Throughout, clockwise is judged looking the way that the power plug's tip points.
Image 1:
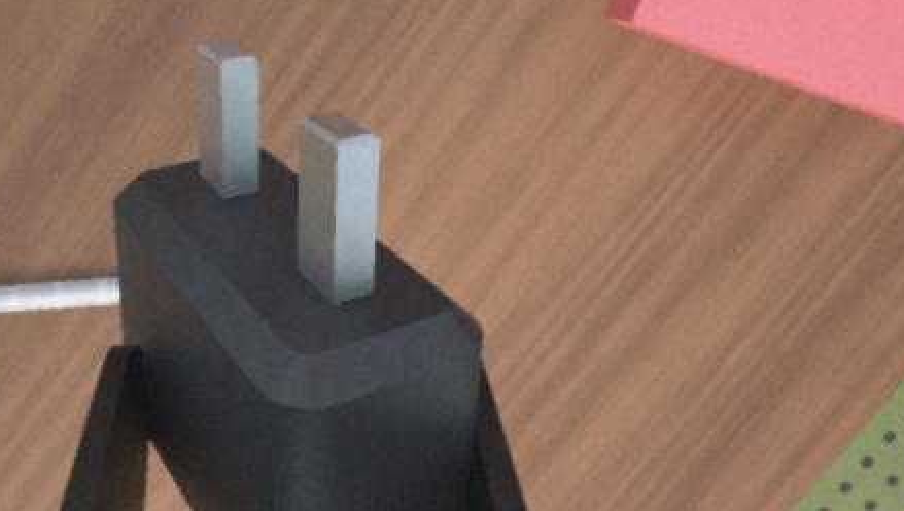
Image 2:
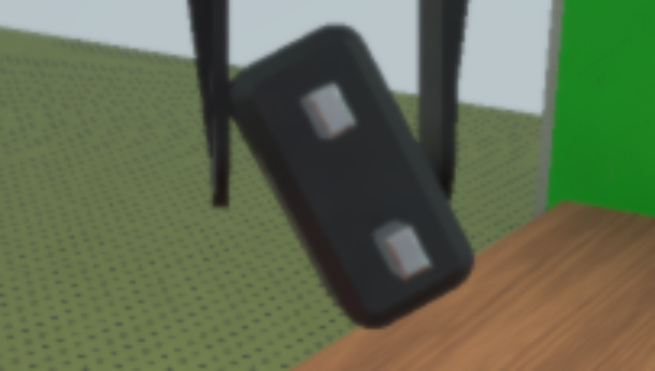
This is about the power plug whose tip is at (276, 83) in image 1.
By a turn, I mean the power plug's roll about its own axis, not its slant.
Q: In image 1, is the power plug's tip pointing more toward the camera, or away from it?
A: toward
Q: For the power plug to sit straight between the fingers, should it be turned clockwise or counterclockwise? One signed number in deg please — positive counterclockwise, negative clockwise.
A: 29
